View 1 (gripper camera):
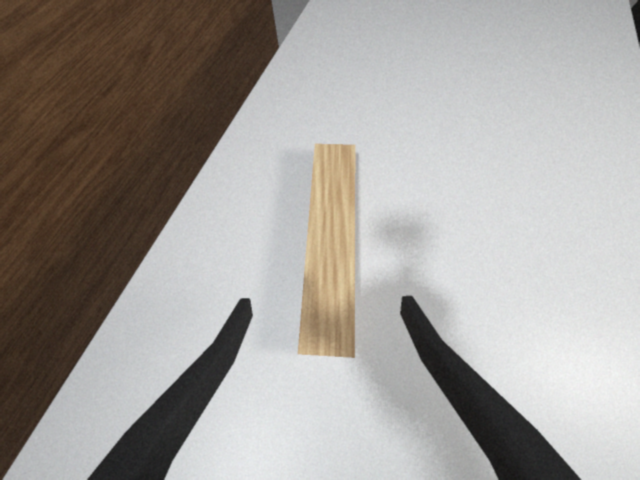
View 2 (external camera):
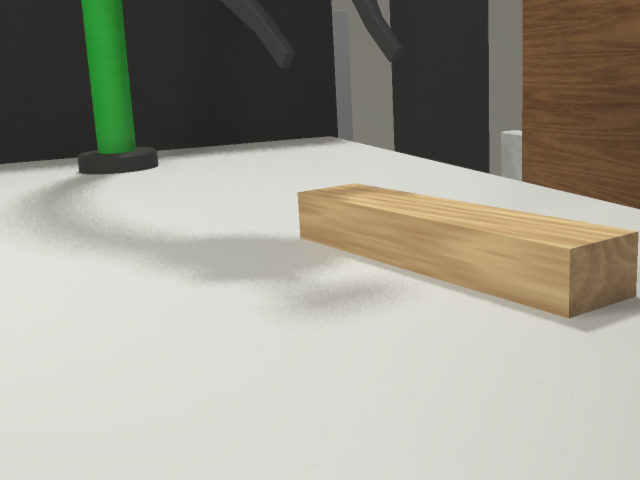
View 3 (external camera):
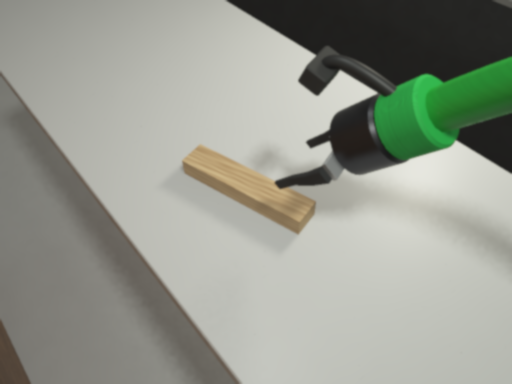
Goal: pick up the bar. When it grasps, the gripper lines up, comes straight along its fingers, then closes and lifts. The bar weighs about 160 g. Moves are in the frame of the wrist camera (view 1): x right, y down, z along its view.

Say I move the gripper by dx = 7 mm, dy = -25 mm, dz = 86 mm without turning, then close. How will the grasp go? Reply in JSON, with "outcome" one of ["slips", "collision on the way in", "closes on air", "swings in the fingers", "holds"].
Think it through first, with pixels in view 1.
Open fingertips: (286, 251) and (376, 250)
Their height above the table: 40 mm
Way in: clear.
Between the pads: nothing. They close 9 mm to the side of it.
Answer: {"outcome": "closes on air"}

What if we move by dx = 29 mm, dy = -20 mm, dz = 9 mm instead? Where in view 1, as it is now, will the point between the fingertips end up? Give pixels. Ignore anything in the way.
(378, 266)

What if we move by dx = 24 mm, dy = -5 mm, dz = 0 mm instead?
(373, 296)
